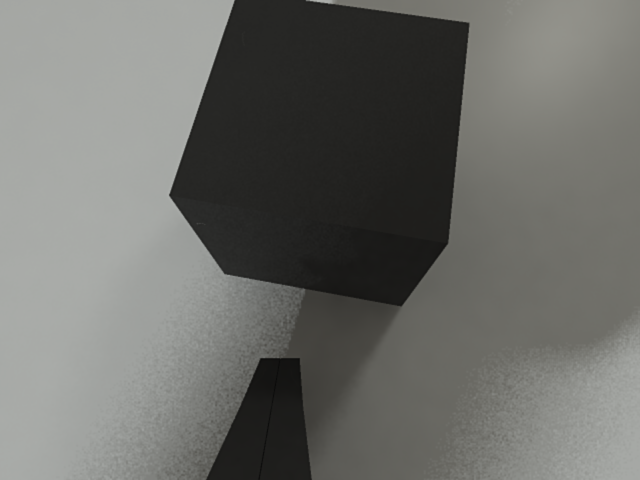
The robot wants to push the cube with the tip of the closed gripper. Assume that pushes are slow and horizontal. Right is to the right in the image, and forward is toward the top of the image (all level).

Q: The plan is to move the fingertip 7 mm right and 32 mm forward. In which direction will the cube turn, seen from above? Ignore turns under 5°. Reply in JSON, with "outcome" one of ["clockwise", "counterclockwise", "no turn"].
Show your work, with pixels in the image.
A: The push goes from (282, 382) to (312, 256).
In the image, it goes mostly up.
The center of mass is at (329, 166). Projected to the push's height, it's at (328, 198).
The push's line passes through the center of mass.
Pushing up, through the center of mass, slides it with almost no turn.
Answer: {"outcome": "no turn"}
